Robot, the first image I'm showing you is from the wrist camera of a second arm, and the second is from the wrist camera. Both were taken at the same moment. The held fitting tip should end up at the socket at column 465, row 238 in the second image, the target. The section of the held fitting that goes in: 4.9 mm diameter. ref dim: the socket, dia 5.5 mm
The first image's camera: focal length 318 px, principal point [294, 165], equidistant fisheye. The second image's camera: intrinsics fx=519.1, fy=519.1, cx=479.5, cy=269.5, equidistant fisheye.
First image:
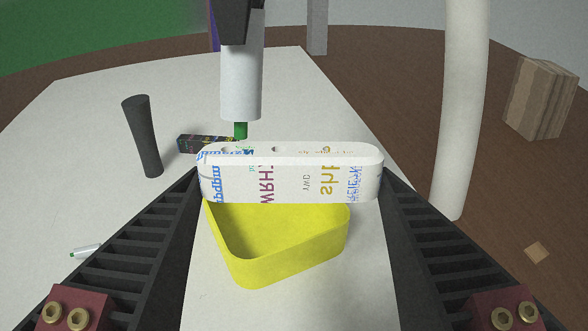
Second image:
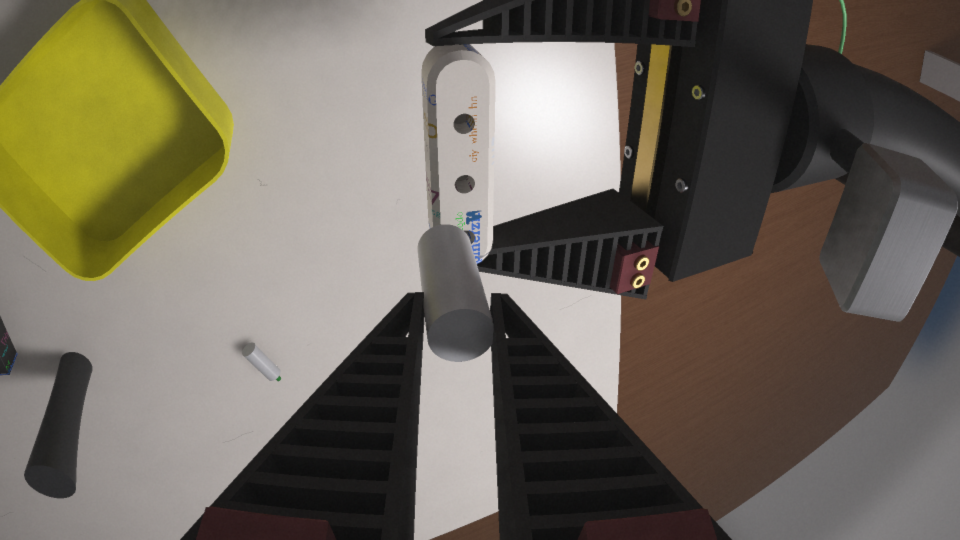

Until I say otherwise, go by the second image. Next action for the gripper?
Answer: Tilt the held fitting's tail end 4 degrees to the far side, pivoting on its tip. Shift the held fitting 6.1 mm right and 4.6 mm to the far side. Then slide it straight in.
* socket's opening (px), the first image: [228, 149]
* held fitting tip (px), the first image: [240, 137]
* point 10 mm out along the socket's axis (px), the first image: [226, 120]
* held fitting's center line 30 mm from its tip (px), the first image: [242, 52]
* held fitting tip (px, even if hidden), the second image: [441, 234]
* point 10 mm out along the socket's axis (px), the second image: [472, 258]
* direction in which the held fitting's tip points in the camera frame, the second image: [-0.15, -0.53, 0.83]
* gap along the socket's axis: 1.4 mm
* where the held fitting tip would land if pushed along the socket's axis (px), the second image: [440, 231]
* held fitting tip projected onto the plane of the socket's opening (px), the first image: [240, 141]
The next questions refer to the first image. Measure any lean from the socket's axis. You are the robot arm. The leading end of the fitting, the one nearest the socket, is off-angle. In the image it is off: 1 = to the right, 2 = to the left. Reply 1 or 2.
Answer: 2
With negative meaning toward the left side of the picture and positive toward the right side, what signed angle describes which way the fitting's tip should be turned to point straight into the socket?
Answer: +3°
